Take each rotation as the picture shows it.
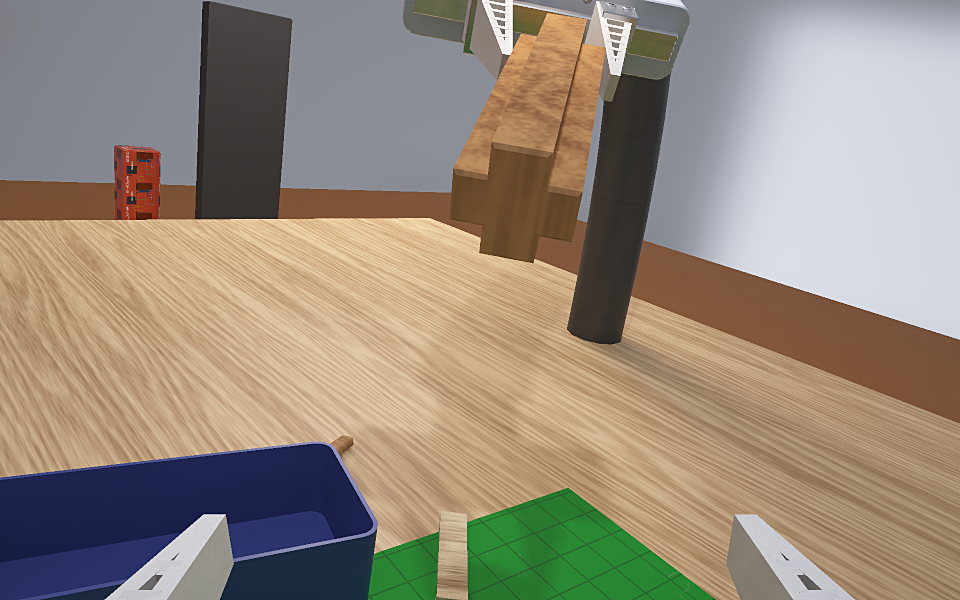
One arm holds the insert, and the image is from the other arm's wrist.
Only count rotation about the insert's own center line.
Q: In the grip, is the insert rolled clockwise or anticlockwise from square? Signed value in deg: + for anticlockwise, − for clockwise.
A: +5

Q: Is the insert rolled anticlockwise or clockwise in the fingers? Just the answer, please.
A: anticlockwise
